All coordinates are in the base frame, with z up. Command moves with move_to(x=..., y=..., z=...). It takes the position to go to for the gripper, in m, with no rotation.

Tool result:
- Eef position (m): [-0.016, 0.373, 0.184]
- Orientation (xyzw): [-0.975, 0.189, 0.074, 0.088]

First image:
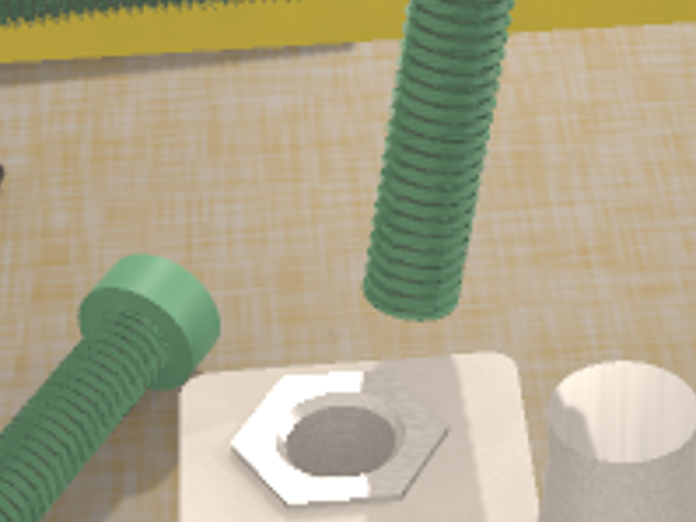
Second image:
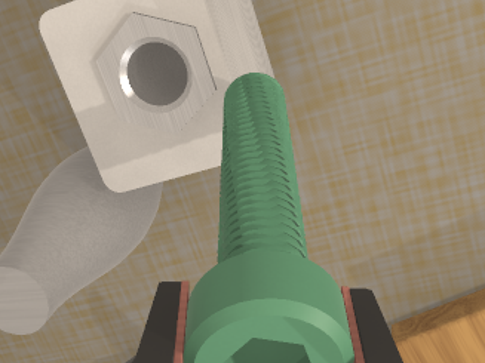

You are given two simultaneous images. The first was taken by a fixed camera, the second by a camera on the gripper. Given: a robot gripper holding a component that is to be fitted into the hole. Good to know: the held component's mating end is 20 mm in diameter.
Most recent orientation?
[-0.975, 0.189, 0.074, 0.088]
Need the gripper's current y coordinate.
0.373 m
